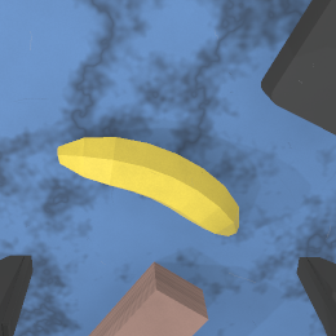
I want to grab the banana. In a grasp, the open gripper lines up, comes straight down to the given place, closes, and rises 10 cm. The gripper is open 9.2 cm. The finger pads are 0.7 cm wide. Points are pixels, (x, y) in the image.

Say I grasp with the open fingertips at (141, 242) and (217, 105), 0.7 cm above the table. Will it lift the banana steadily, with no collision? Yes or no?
Yes
